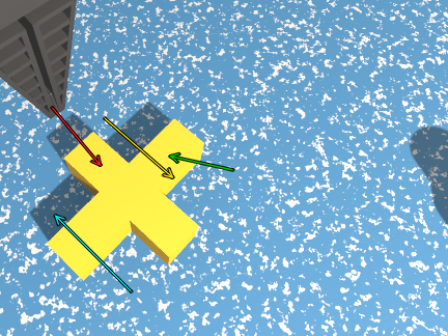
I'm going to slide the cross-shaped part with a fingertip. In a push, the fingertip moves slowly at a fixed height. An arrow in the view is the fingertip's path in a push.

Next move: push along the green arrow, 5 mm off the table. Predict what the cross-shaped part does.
It slides, and turns counterclockwise by about 25° (seen from above).
